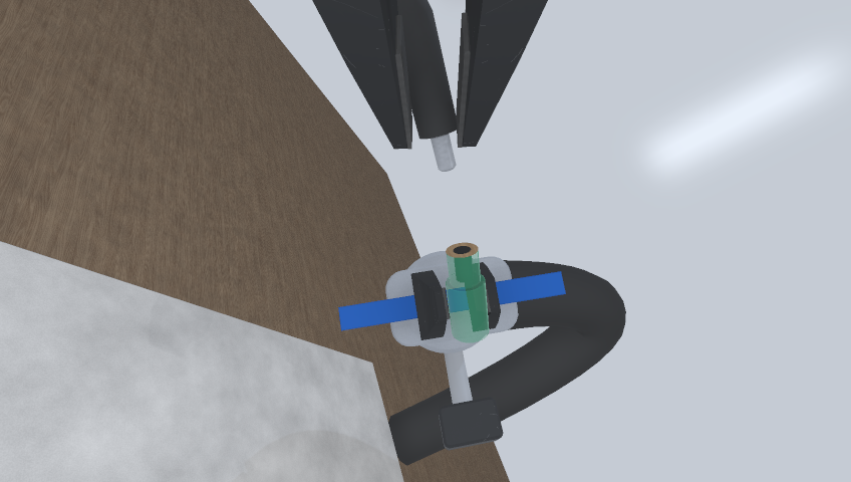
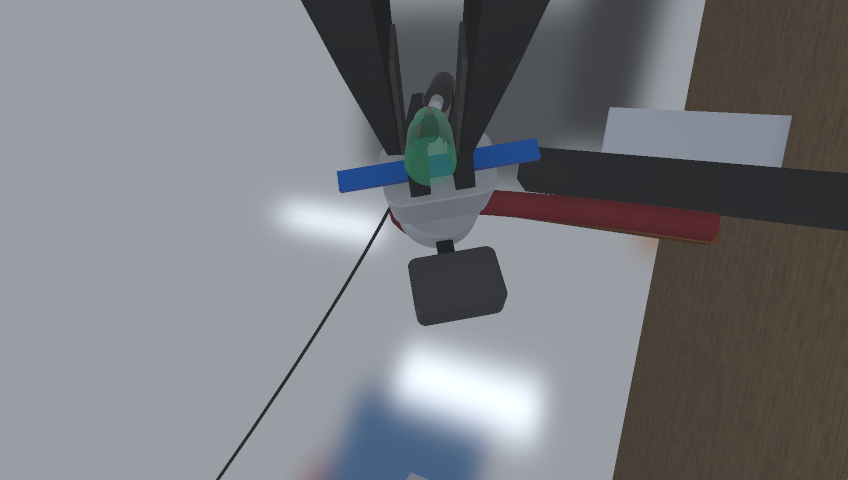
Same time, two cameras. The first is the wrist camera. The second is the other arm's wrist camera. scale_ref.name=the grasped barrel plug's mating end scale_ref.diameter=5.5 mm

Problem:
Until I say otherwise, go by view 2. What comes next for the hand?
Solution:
Tilt the grasped barrel plug's back end 7° left, pivoting on its tip. Move the grasped barrel plug 0.2 cm left and 0.3 cm to the near side. Then push it straight in.
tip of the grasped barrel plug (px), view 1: (447, 169)
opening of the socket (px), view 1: (461, 249)
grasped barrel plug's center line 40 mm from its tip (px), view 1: (411, 19)
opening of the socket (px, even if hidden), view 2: (429, 122)
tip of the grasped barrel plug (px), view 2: (434, 108)
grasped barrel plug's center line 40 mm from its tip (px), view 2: (443, 84)
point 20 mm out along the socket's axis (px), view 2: (429, 106)
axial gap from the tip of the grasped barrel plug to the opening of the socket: 2.9 cm
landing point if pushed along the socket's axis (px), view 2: (435, 130)
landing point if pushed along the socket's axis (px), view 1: (457, 254)
